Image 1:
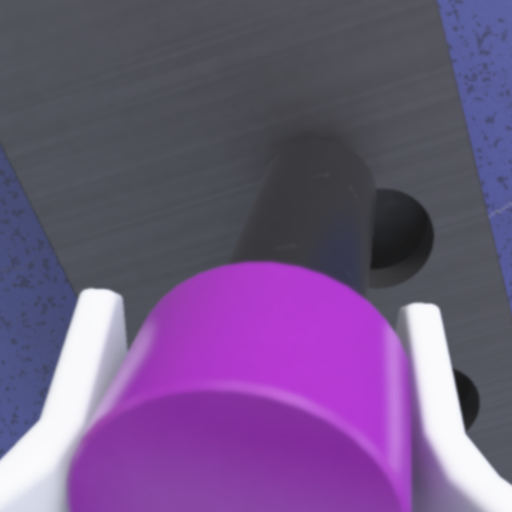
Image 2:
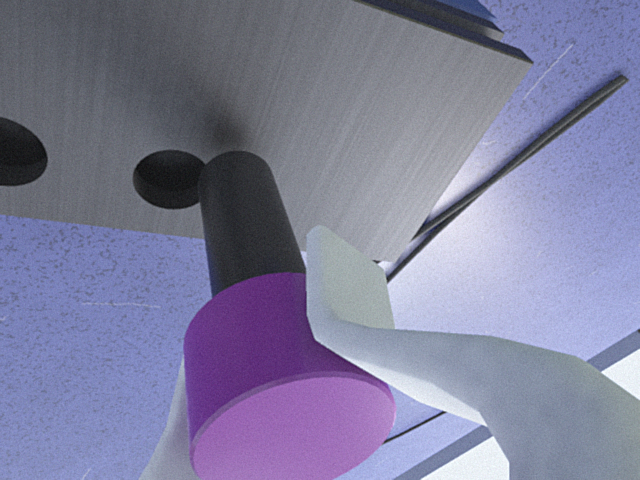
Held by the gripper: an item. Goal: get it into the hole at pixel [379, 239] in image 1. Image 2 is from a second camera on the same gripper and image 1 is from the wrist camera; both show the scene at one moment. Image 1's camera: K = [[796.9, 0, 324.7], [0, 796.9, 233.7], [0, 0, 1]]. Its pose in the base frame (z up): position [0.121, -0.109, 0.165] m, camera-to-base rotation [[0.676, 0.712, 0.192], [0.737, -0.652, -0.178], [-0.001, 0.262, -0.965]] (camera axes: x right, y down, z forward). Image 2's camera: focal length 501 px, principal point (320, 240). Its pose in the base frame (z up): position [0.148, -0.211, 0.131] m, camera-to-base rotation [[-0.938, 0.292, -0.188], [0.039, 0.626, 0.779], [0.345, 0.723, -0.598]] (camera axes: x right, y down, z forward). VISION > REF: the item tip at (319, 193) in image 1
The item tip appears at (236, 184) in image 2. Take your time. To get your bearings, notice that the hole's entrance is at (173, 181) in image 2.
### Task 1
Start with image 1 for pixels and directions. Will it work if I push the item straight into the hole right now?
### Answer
Not yet. Tilt the item's tail end 8 degrees right, pivoting on its tip. Shift the item 8.2 mm right and 12.6 mm away from the camera. Then push it straight in.
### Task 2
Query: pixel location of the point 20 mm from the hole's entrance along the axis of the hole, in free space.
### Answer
(394, 296)
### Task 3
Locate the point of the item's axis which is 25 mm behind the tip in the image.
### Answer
(299, 271)
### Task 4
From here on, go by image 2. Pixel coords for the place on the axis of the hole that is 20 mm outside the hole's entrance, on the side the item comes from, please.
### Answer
(173, 240)
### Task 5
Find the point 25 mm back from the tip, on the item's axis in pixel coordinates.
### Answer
(252, 249)
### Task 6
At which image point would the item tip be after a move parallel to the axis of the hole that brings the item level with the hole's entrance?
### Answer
(234, 169)
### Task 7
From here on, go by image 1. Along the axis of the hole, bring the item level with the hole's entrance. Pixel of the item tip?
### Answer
(317, 180)
